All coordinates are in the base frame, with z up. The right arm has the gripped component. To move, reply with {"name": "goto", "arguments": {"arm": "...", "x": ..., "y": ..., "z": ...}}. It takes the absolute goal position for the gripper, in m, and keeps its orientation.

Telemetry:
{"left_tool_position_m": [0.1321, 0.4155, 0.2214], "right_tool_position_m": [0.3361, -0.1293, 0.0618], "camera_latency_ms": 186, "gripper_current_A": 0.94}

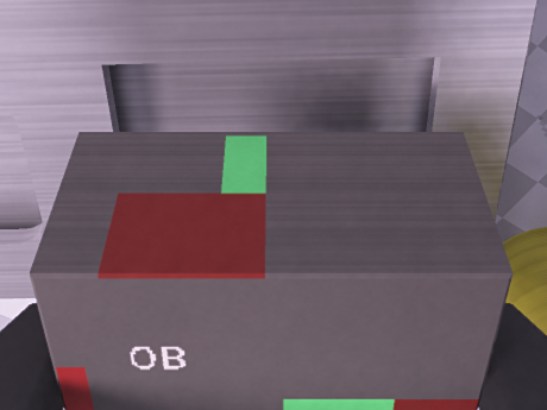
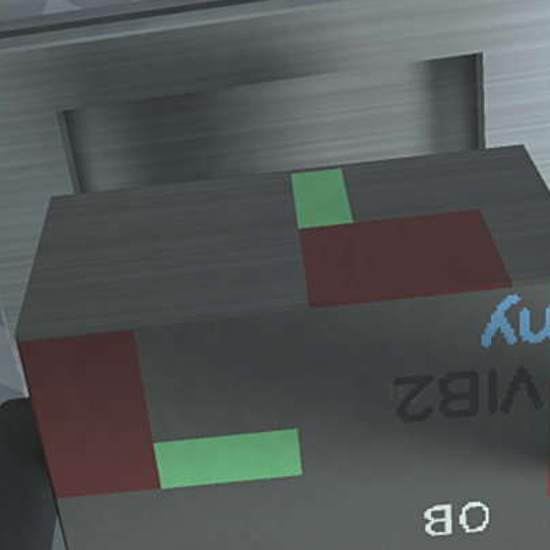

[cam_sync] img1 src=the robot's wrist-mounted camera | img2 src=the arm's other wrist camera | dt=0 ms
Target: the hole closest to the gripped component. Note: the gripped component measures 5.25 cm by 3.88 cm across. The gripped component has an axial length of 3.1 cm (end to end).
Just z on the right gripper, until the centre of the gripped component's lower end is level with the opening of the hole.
{"name": "goto", "arguments": {"arm": "right", "x": 0.3361, "y": -0.1293, "z": 0.0388}}

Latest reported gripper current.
0.94 A

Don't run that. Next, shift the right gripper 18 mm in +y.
{"name": "goto", "arguments": {"arm": "right", "x": 0.3361, "y": -0.1113, "z": 0.0618}}
